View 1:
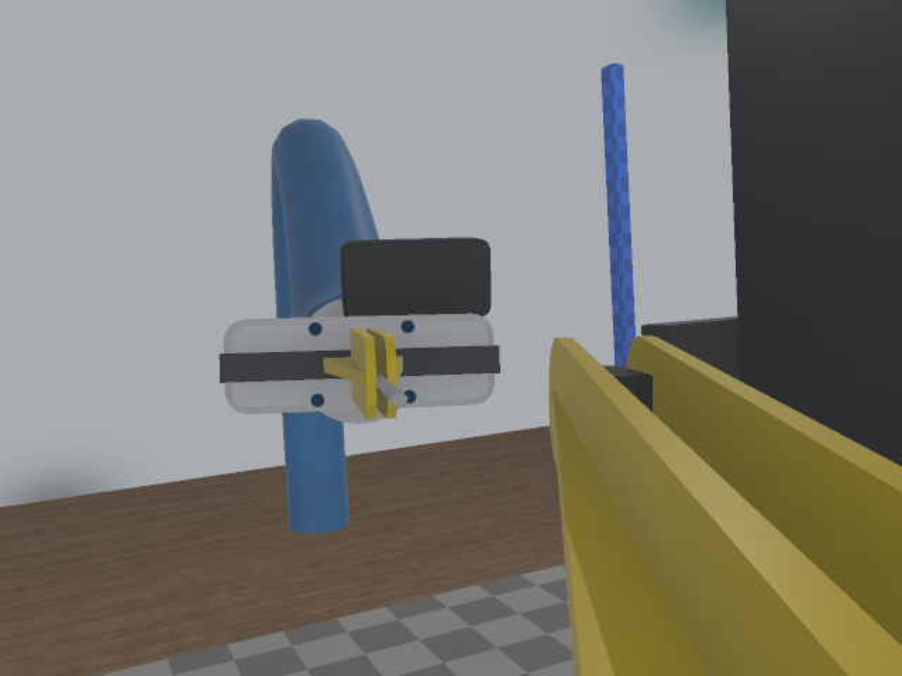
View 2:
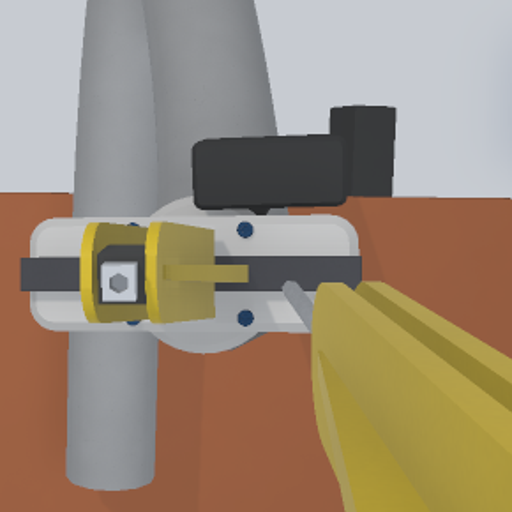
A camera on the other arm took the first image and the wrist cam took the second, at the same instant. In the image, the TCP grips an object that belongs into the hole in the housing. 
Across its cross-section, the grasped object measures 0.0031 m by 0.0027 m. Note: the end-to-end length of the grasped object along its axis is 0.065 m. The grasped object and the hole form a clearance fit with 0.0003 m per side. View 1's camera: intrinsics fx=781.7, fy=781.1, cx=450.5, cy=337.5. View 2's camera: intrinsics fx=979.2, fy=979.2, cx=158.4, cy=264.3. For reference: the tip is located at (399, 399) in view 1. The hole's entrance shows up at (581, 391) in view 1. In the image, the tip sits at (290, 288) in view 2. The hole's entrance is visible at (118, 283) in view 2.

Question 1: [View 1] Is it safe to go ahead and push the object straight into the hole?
Not yet. Tilt the object's back end 4° to the right and 2° toward the top of the picture, pivoting on its tip. Roll it 21° clockwise, as seen from its back end. Move the object 31.1 mm to the right and 1.4 mm toward the top of the picture. Then slide it straight in.
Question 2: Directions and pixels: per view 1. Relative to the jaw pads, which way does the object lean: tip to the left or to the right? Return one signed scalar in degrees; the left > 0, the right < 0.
0
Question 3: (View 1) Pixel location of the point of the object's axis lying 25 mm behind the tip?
(388, 389)
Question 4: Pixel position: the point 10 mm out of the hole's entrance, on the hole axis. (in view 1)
(567, 385)
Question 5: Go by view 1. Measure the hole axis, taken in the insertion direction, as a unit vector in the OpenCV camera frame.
[0.08, 0.04, -1.00]
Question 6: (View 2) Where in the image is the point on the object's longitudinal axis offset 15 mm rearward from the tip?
(302, 305)
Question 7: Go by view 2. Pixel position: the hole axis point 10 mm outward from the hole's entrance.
(112, 291)
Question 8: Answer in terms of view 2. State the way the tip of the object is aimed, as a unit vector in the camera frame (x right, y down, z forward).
[0.00, -0.16, 0.99]
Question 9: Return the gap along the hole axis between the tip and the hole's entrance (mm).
3.0
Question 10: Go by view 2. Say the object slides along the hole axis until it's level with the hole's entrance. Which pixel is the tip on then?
(289, 286)
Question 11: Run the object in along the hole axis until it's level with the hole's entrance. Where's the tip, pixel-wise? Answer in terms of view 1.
(399, 401)
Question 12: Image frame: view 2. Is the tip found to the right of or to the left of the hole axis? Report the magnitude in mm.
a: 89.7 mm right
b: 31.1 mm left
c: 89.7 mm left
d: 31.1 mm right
d
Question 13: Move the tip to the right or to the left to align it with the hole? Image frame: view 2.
Left
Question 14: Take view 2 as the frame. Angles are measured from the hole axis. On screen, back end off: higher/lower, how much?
Lower, 2°
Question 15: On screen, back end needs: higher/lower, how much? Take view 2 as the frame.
Higher, 2°
